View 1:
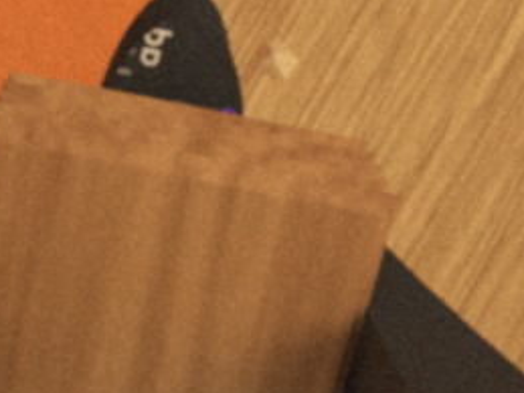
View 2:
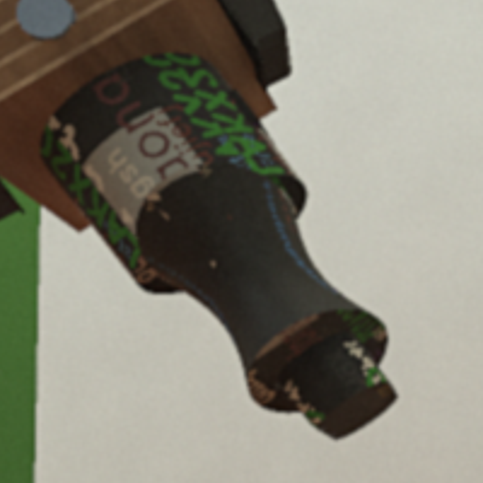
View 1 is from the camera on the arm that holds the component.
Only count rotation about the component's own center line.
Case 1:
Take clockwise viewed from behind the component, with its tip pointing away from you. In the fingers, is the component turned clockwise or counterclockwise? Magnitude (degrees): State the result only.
Clockwise, 9.6 deg
